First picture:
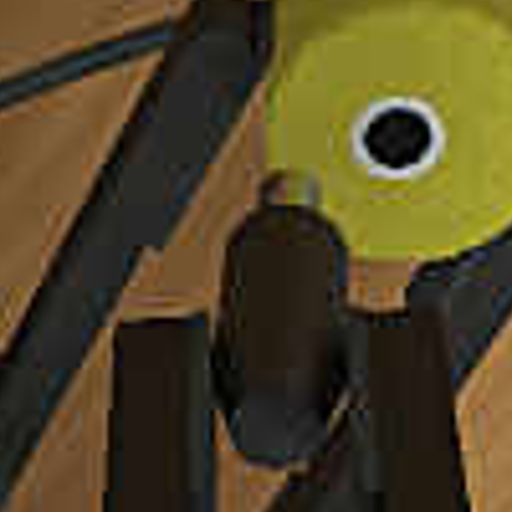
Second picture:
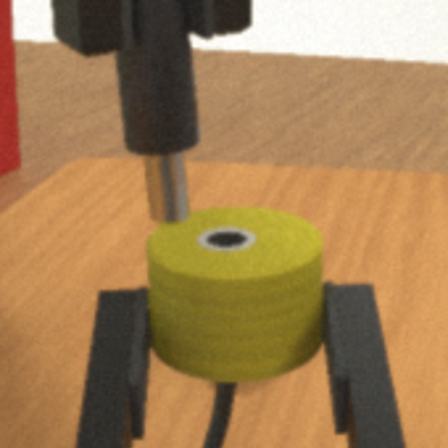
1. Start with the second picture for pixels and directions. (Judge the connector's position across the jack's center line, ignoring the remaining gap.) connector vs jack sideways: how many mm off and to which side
7.5 mm, left
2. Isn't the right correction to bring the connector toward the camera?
No
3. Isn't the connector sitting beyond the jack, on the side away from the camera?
No
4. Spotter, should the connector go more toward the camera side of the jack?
No
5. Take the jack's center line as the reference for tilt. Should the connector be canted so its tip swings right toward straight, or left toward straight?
Left
